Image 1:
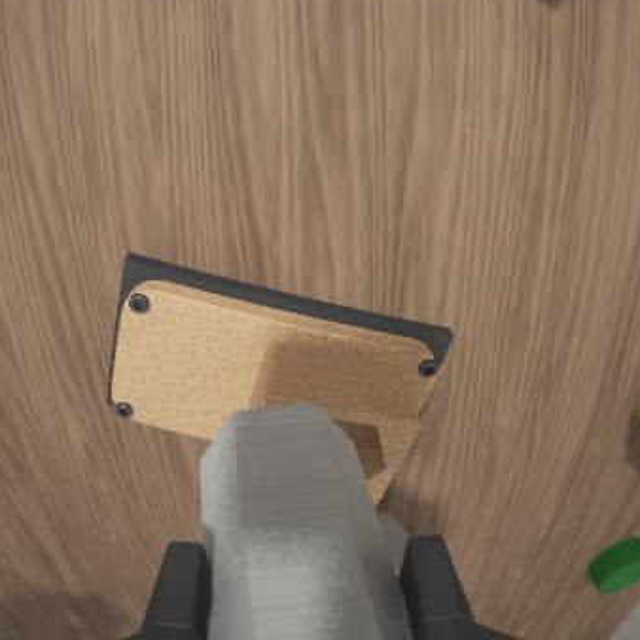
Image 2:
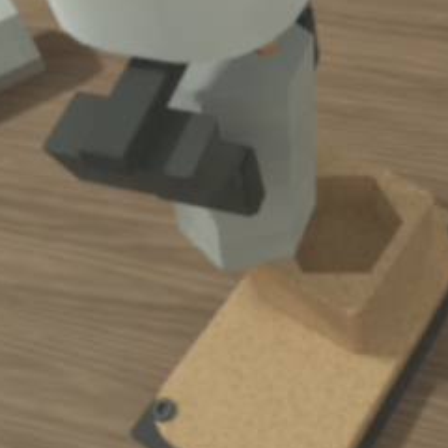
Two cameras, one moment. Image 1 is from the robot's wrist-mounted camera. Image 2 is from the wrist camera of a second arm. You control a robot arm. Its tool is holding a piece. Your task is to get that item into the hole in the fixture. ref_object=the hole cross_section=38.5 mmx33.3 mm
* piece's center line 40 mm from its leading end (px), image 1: (303, 594)
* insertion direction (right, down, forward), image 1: [-0.01, -0.31, 0.95]
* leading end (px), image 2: (248, 215)
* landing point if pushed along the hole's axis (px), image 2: (257, 246)

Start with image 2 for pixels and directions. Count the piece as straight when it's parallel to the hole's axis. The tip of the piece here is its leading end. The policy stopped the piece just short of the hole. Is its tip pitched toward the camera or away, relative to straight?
Its tip is pitched toward the camera.

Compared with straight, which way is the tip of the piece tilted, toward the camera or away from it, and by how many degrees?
Toward the camera, 5.6°
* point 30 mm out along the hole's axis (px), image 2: (331, 164)
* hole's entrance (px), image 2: (339, 222)

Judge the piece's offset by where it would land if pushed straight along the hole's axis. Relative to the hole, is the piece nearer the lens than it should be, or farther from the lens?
Nearer

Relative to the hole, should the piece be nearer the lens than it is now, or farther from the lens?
Farther
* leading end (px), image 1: (277, 453)
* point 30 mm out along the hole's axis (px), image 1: (332, 541)

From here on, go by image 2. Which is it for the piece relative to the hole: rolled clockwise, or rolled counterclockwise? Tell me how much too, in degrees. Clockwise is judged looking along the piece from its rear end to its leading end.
counterclockwise, 16.9 deg

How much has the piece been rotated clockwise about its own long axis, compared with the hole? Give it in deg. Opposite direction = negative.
-16.9
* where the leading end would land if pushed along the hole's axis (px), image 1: (279, 408)
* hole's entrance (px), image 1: (326, 459)

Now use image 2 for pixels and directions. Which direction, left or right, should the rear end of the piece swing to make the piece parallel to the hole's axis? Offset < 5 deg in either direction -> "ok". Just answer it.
left

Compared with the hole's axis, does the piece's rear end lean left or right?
right
